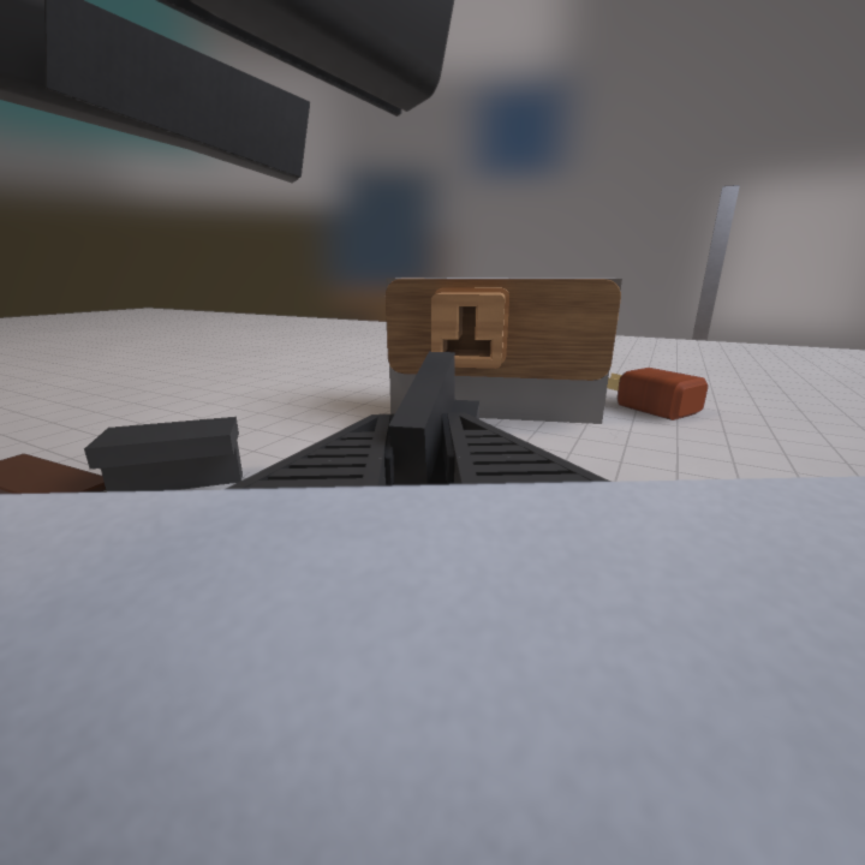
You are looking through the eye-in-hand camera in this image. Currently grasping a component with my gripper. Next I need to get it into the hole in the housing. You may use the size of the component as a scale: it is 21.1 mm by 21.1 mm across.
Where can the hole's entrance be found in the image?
(466, 332)
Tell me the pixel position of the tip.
(442, 387)
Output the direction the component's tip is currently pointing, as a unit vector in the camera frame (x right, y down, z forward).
[0.18, -0.49, 0.85]
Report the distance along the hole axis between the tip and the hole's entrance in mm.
Can't tell exactly from nearly end-on: about 59 to 80 mm. A side view would help.
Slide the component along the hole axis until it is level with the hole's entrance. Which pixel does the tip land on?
(466, 346)
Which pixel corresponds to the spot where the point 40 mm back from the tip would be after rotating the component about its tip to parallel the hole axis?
(414, 436)
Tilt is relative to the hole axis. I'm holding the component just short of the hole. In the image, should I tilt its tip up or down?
Down
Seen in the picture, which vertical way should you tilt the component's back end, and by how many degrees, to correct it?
Up, 10.0°
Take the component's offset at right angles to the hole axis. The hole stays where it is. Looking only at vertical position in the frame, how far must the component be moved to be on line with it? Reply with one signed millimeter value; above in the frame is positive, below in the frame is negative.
+6.1 mm
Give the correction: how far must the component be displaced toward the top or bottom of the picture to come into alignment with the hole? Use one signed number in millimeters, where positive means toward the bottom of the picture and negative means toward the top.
-6.1 mm
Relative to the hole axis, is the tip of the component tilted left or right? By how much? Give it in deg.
right, 1.1°
